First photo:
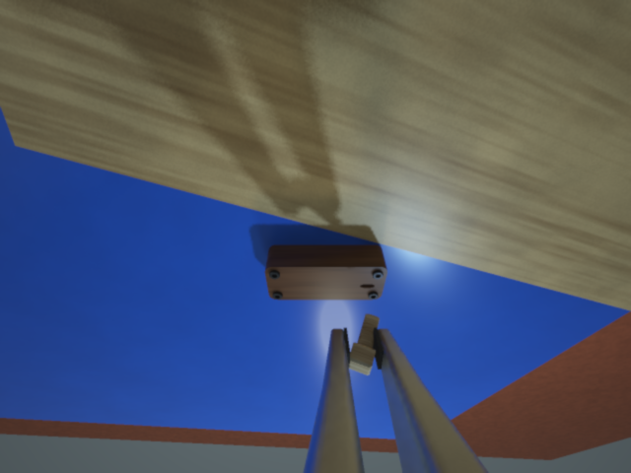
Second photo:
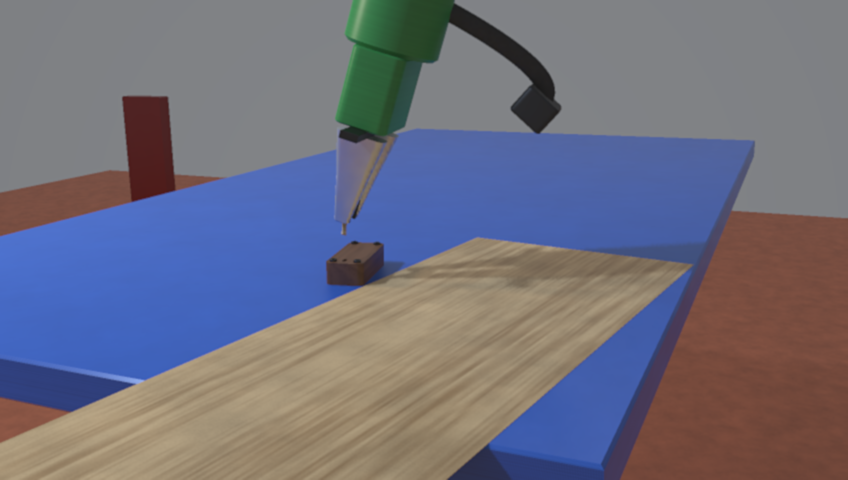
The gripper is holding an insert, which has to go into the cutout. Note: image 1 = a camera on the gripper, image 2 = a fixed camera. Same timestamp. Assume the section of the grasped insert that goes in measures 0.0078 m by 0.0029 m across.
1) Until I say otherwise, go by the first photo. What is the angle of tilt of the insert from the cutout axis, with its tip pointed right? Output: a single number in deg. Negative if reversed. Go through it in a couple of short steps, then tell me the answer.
Tip at x=372, y=316
20 mm back along its center line: x=363, y=350
If it were straight, that would be at x=378, y=352
The difference has a component of 14.8 px left
At about 2.09 px/mm, that's 14.8 / 2.09 = 7.1 mm
Its back end leans asin(7.1 / 20) = 21° that way, so its tip points right
=> 21

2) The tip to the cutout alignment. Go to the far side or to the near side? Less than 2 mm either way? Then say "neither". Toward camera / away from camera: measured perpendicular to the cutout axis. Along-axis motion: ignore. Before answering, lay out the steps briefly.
The first photo: tip at x=372, y=316, cutout at x=367, y=286
The second photo: tip at x=343, y=234, cutout at x=344, y=260
Let g be the gap along the axis, d the offset away from the first photo's camera, and s the offset to the right in the first photo
s ≈ 0.0 mm
In the first photo it looks 16.0 mm out along the axis: 0.79 g + 0.61 d = 16.0
In the second photo it looks 0.0 mm across the axis (right is positive): -1.0 d - 0.08 s = 0.0
Solving: g = 20.3 mm, d = 0.0 mm
=> neither

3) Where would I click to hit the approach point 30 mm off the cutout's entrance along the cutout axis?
x=375, y=333

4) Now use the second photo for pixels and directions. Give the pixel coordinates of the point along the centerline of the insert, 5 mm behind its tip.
x=344, y=228

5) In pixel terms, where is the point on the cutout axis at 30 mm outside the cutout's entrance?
x=343, y=222

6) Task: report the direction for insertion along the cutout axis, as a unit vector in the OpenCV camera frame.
[0.01, 0.97, 0.23]

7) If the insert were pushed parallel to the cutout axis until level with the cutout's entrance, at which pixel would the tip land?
x=344, y=260

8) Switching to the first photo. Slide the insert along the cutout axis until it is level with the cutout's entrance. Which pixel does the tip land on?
x=367, y=286
